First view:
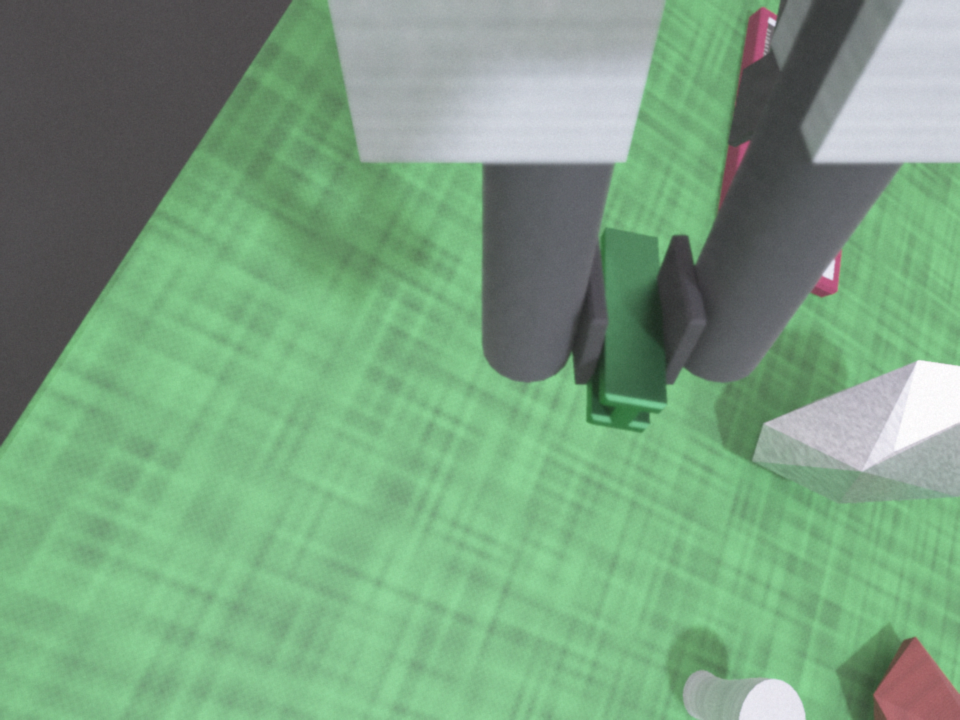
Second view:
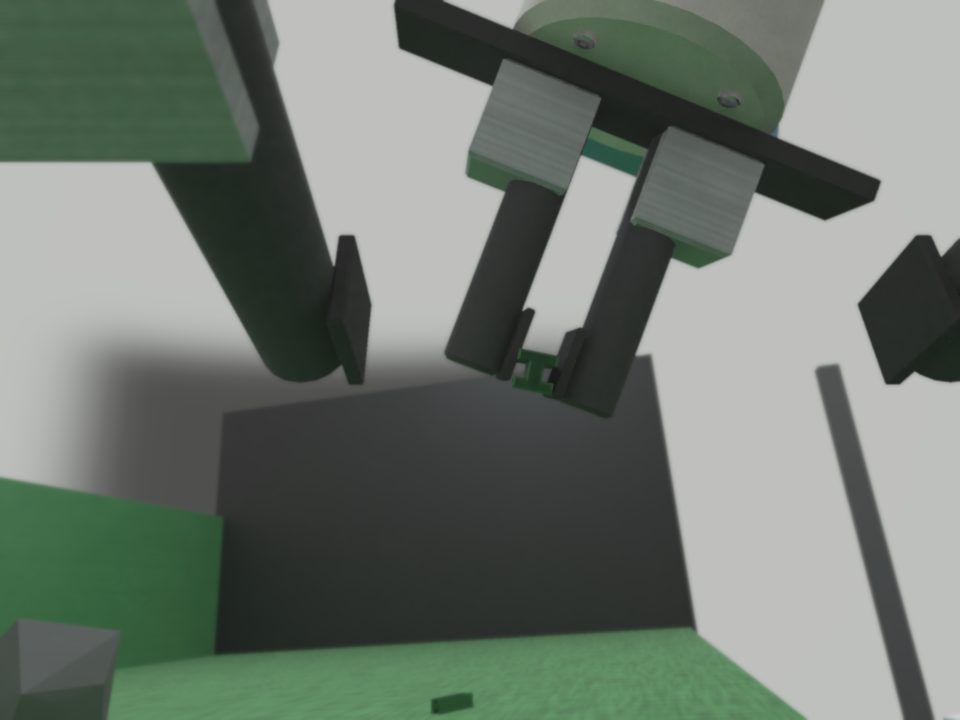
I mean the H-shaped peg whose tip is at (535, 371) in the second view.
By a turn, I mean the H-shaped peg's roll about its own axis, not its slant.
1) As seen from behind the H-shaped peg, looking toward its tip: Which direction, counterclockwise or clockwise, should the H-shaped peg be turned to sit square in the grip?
Counterclockwise

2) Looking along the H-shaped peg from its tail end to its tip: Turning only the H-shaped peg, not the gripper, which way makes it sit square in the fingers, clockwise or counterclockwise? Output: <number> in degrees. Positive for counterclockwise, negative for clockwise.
9

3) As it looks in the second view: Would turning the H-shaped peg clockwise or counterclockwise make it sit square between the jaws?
Clockwise
